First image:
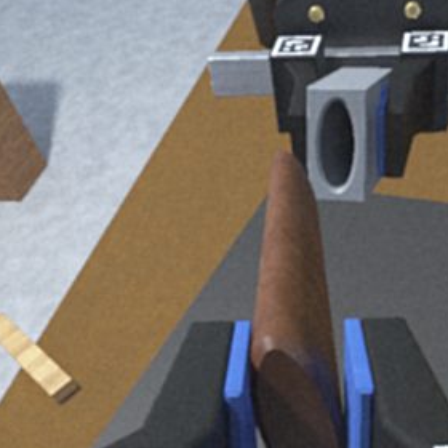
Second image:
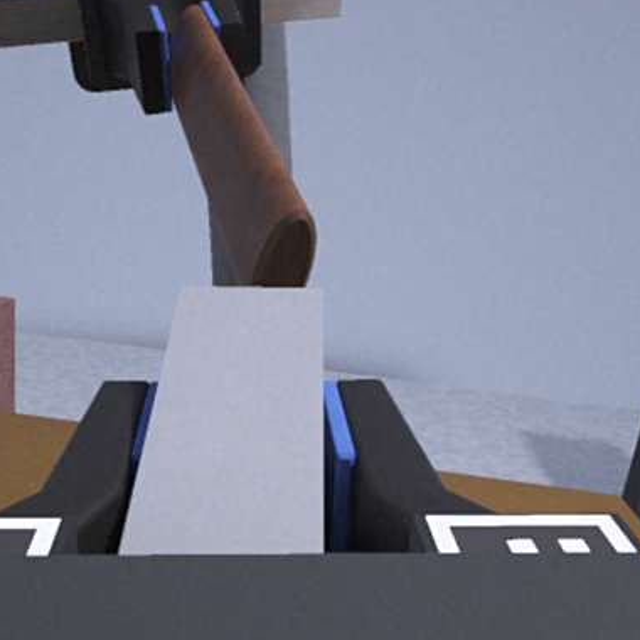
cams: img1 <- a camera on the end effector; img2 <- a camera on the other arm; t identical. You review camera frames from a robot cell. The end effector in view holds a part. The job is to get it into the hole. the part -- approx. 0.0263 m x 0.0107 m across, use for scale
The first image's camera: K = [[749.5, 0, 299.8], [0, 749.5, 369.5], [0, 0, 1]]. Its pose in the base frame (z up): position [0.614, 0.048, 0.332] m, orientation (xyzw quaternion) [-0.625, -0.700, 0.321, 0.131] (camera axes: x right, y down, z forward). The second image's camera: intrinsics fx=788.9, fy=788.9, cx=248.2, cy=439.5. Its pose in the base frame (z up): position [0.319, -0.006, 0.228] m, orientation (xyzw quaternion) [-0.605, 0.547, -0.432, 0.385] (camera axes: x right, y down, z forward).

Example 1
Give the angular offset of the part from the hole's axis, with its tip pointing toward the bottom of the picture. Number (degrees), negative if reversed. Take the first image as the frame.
1
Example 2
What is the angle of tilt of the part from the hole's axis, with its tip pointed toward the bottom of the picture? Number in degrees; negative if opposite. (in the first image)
1
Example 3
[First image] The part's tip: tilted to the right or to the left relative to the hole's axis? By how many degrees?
16° left
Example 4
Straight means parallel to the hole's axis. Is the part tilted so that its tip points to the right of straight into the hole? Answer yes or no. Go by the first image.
no
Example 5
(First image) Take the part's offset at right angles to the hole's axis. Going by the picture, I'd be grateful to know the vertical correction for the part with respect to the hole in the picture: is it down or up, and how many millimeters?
Up, 6.1 mm
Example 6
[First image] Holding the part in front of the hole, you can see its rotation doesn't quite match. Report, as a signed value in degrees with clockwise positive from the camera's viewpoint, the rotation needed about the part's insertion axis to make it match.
+16 degrees
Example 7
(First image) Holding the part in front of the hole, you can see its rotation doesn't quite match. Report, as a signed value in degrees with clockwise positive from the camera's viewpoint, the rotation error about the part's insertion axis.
-16 degrees
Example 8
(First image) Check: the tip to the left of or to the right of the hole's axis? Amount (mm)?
2.6 mm left
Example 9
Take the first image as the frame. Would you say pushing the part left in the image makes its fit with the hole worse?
Yes
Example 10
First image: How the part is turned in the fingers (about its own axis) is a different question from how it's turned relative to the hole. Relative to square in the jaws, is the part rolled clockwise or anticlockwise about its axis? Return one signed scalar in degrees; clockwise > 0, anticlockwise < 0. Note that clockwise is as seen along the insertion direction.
-16
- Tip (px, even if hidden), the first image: [295, 198]
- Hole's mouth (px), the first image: [336, 146]
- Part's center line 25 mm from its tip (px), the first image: [295, 225]
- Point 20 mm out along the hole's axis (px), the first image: [320, 161]
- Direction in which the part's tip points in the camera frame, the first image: [-0.01, -0.45, 0.89]
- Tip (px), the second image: [283, 278]
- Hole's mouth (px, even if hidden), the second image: [254, 387]
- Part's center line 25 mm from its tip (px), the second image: [254, 211]
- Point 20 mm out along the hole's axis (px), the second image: [262, 306]
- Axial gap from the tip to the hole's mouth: 37.5 mm
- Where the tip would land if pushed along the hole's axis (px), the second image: [273, 419]
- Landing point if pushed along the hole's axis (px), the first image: [327, 166]
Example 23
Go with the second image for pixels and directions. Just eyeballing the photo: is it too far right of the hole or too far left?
It's too far right.
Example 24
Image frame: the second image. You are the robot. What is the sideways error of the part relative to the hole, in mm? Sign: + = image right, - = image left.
+3.1 mm
